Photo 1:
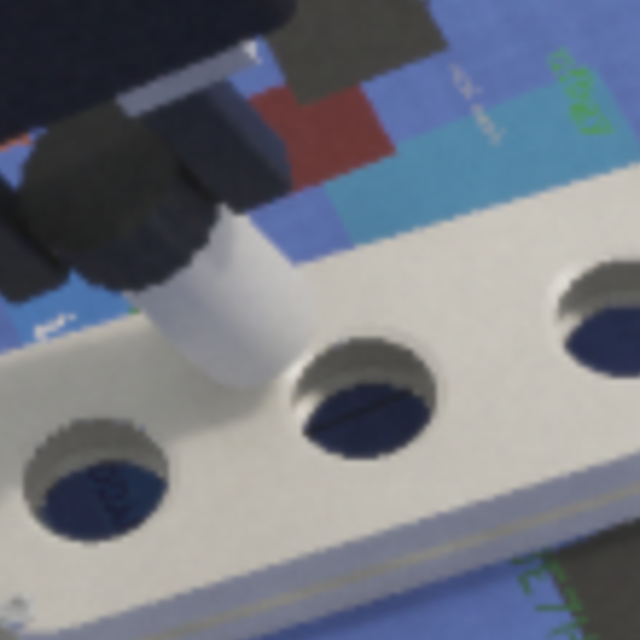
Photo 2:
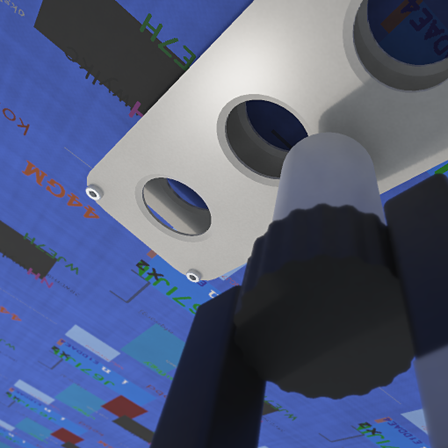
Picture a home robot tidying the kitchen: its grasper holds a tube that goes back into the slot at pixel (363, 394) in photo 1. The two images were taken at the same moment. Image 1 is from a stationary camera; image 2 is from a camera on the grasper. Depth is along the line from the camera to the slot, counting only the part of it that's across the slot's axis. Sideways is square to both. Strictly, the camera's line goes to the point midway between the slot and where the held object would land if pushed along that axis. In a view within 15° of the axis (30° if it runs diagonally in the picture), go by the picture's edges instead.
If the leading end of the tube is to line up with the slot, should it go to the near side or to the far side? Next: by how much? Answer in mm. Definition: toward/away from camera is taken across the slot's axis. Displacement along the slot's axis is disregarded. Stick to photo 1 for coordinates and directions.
Near side, 11.6 mm
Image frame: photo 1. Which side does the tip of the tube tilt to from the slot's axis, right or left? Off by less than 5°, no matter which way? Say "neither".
Right
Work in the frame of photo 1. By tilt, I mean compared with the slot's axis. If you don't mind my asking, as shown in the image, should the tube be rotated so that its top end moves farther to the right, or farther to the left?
Its top end should move 20° farther to the right.
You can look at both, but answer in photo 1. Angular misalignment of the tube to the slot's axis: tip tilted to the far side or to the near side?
Far side
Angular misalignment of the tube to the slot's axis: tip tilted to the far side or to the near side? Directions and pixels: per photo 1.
Far side
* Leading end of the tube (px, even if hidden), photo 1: (257, 328)
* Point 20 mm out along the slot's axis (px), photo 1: (353, 330)
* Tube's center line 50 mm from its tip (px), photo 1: (119, 191)
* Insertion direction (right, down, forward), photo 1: [0.02, 0.53, 0.85]
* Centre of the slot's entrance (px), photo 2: (266, 143)
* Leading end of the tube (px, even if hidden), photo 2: (328, 175)
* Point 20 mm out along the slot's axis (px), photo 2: (235, 188)
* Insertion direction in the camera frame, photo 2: [0.28, -0.67, 0.69]
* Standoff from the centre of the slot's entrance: 7.9 mm
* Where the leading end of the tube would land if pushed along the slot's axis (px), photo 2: (336, 158)
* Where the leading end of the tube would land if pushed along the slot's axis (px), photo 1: (262, 353)
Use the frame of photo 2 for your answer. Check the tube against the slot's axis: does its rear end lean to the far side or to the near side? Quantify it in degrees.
Near side, 18°
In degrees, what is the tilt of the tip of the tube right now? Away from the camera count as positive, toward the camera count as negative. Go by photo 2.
+18°
